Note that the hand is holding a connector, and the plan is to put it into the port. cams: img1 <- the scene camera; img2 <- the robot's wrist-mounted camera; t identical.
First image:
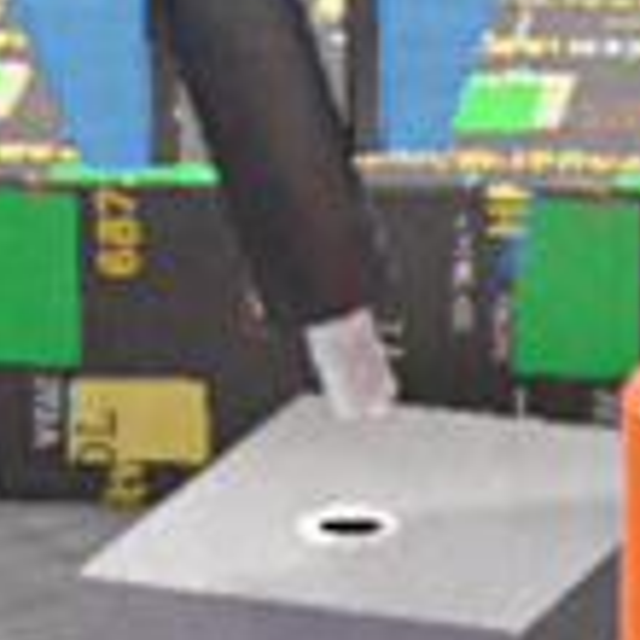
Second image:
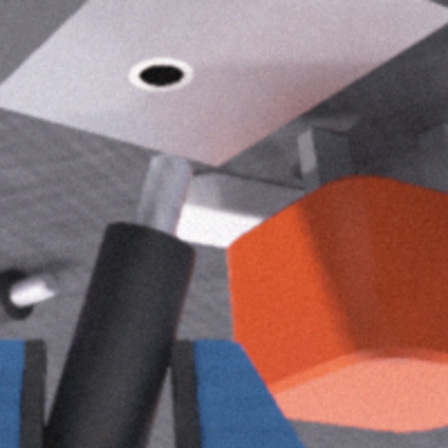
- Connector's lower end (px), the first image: (366, 407)
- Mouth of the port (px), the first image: (349, 526)
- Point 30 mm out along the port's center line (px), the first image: (345, 185)
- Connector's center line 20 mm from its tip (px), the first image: (296, 200)
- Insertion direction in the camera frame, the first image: [0.02, 0.88, 0.48]
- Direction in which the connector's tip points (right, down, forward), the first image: [0.31, 0.77, 0.56]
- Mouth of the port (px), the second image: (161, 75)
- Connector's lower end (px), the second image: (173, 160)
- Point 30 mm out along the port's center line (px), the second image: (172, 301)
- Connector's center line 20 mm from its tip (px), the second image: (130, 314)
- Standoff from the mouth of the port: 11 mm
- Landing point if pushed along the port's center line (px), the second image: (169, 83)
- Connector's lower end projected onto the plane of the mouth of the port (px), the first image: (367, 534)
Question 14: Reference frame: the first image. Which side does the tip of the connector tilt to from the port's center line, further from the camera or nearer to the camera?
Further
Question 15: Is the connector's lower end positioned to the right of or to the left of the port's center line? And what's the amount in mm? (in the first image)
2 mm right
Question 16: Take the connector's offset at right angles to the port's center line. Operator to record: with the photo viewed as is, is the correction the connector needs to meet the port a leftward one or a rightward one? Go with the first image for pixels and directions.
Leftward
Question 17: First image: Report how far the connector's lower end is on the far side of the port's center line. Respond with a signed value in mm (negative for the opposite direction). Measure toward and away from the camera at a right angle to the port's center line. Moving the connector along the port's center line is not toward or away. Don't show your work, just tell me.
-2
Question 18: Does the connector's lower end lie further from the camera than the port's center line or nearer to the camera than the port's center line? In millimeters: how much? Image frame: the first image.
2 mm nearer
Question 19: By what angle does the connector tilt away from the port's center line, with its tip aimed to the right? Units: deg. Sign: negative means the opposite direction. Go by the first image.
16.3
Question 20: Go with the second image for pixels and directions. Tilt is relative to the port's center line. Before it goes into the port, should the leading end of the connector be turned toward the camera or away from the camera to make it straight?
away
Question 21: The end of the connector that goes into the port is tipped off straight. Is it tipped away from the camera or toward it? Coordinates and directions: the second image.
toward
